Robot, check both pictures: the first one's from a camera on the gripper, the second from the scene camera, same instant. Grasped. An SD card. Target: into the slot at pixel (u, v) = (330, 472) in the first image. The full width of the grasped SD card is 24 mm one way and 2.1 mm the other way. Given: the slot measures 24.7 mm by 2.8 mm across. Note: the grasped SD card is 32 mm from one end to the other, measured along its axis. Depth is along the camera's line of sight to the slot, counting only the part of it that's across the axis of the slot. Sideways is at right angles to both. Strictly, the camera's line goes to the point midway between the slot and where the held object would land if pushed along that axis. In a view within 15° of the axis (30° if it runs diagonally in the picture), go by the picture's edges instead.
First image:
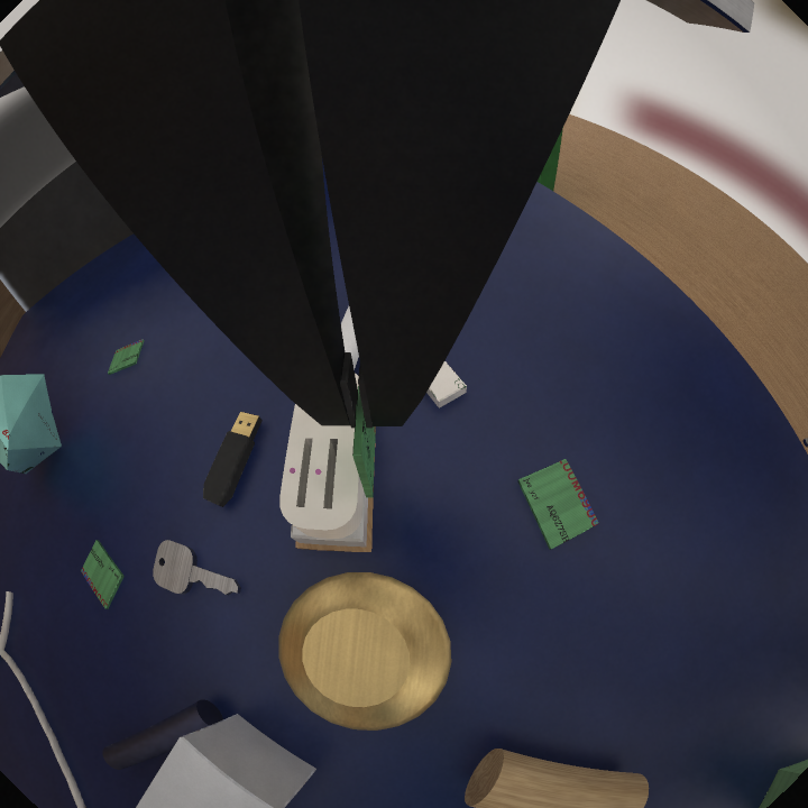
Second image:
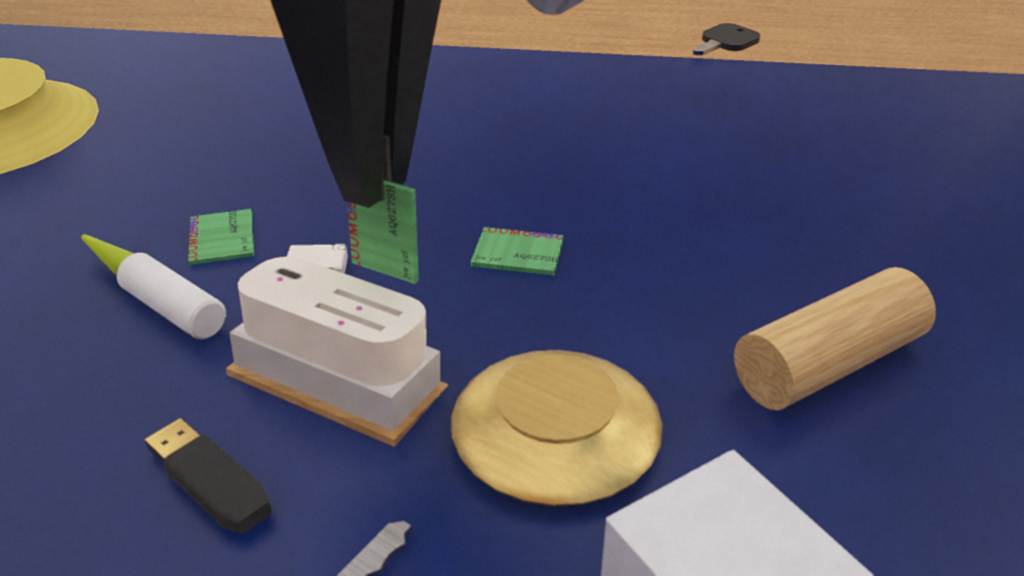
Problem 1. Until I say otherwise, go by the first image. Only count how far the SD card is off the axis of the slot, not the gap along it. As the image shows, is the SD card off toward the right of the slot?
Yes
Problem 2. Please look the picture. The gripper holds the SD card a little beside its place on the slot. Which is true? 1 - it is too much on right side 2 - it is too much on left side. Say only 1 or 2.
1
